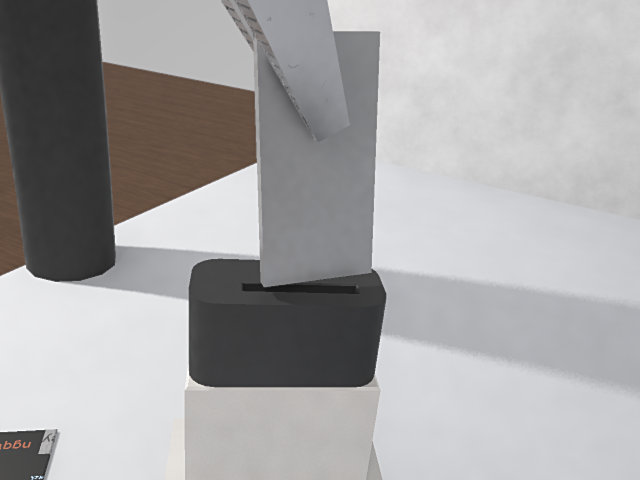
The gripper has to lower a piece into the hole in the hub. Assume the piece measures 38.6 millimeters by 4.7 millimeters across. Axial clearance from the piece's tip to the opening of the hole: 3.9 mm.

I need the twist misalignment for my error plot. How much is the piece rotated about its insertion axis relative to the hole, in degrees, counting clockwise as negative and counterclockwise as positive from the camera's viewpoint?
13°
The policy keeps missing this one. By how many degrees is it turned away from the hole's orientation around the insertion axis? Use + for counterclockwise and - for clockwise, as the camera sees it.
13°
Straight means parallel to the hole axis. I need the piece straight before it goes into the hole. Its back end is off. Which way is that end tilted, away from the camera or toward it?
Away from the camera.
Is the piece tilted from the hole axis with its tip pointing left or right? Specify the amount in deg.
5° right
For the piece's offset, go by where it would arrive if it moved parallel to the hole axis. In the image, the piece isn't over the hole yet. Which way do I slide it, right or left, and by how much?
Left, 5.2 mm
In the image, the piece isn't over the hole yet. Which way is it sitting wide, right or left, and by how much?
Right, 5.2 mm
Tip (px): [317, 277]
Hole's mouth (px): [300, 287]
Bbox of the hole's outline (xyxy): [242, 281, 358, 293]
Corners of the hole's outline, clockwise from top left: [242, 281], [356, 284], [358, 293], [242, 290]
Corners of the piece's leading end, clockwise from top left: [260, 282], [366, 268], [371, 273], [264, 287]
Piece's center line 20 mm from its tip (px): [317, 222]
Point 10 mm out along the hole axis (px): [303, 261]
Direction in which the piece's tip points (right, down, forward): [0.00, 0.94, 0.34]
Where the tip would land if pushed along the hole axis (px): [316, 287]
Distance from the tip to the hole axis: 5.3 mm
